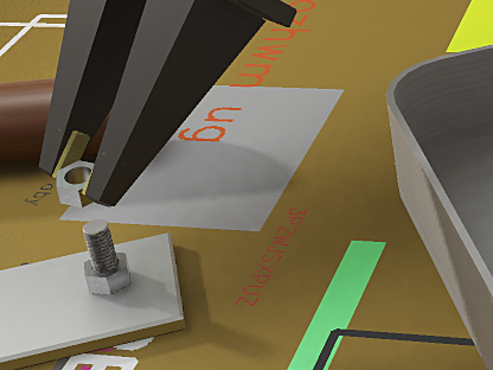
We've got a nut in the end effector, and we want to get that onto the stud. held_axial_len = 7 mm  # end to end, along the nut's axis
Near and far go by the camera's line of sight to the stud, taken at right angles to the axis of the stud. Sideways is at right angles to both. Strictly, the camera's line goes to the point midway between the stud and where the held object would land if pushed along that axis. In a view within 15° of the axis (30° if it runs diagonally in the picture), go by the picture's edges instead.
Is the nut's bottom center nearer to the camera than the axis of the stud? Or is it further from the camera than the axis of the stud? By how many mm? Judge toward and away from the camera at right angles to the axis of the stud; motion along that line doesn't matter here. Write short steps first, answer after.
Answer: Bottom at (82, 193), stud at (95, 226)
Gap along the axis ≈ 12.5 mm
Pushed straight on, it lands at (91, 227)
Its miss has a component of 0.4 px nearer to the camera
Scale that way ≈ 1.73 px/mm
Offset = 0.4 / 1.73 = 0.2 mm
Answer: Nearer, 0.2 mm

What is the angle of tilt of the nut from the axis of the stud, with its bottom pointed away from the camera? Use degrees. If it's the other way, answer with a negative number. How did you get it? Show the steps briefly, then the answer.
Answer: If it were straight, the nut would be seen about 60° from end-on
It's seen about 53° from end-on
Its tail end leans 60 - 53 = 7° nearer to the camera, so its bottom points further from the camera
Answer: +7
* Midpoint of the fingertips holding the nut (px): (74, 189)
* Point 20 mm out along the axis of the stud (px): (80, 170)
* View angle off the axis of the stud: 58°
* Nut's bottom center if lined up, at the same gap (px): (86, 191)
